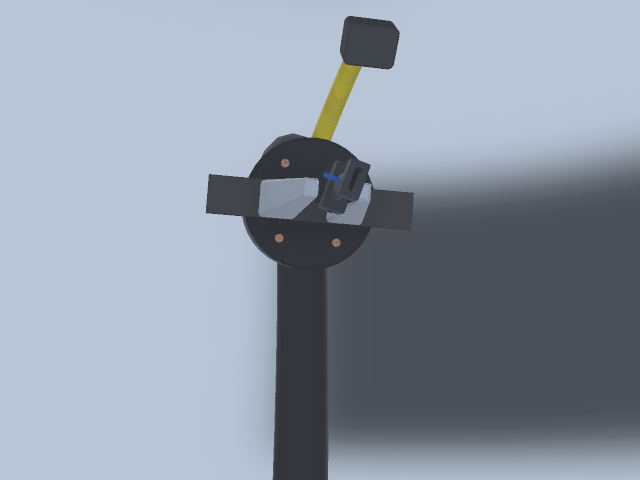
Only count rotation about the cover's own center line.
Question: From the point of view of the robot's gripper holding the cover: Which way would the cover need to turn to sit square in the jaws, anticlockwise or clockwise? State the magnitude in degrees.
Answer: 16 deg clockwise

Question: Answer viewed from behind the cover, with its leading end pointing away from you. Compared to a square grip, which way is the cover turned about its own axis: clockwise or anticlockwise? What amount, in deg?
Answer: 16 deg anticlockwise

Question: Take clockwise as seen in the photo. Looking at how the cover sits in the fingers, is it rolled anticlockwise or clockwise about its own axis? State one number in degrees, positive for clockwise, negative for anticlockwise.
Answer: 16
